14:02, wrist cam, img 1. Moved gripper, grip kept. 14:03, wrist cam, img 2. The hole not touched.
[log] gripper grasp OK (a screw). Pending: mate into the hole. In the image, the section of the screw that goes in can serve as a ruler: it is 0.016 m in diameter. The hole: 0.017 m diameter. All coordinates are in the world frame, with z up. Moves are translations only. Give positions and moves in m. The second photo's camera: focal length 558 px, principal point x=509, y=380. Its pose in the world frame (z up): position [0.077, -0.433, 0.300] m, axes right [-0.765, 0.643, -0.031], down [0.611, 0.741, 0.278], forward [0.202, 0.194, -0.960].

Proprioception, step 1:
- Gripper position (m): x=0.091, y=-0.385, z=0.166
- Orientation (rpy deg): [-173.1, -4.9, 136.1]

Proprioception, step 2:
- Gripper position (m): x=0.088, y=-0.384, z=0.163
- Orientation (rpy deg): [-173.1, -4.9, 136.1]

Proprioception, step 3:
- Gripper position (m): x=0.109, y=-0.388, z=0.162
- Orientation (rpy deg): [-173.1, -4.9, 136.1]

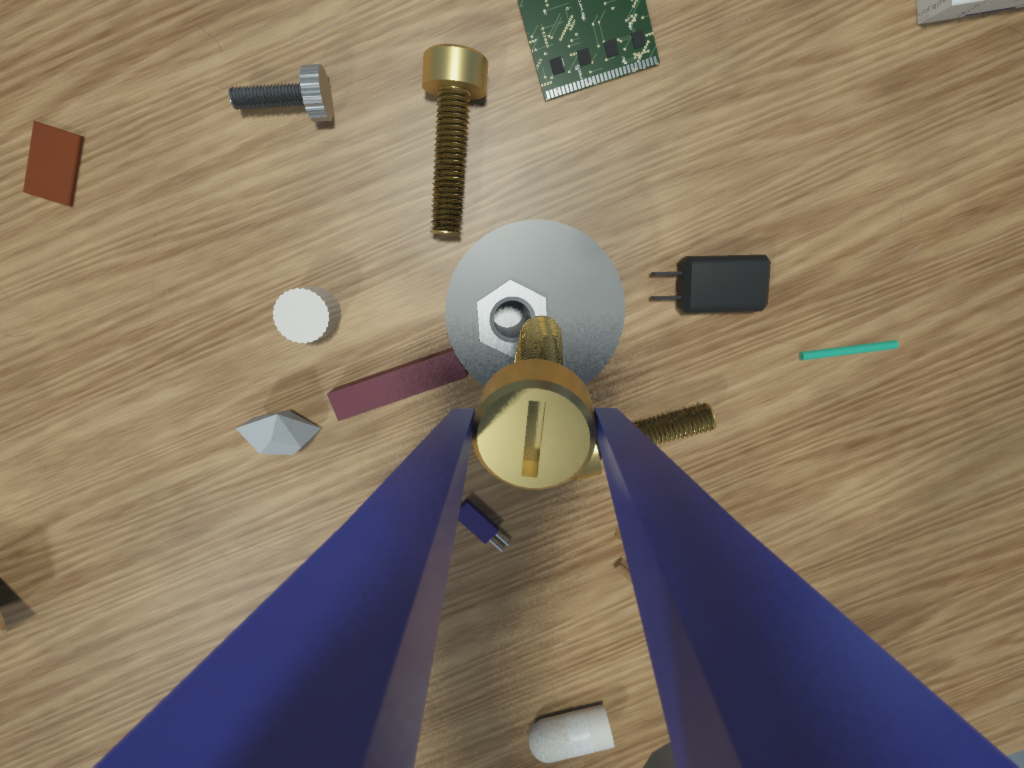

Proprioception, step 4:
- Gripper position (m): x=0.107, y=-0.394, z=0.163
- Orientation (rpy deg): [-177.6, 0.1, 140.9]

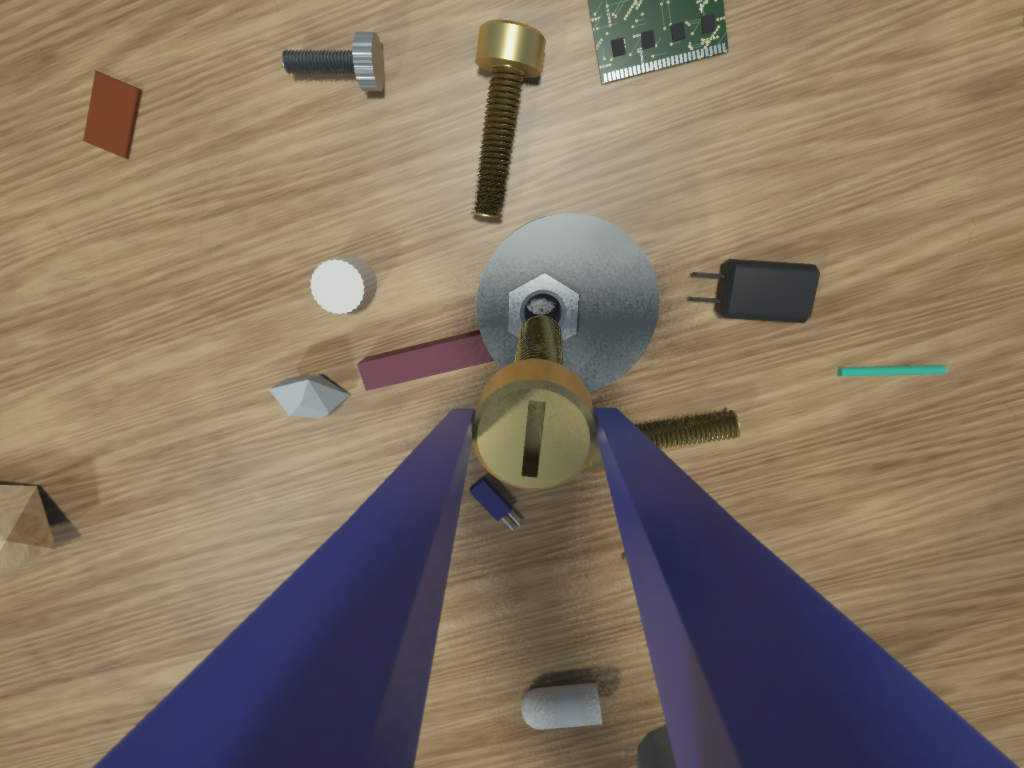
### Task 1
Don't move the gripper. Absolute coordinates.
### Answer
x=0.107, y=-0.394, z=0.163

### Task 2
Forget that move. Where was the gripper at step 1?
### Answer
x=0.091, y=-0.385, z=0.166

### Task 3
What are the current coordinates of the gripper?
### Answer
x=0.107, y=-0.394, z=0.163

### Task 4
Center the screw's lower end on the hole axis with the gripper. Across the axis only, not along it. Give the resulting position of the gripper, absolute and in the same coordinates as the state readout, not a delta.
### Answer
x=0.105, y=-0.394, z=0.163
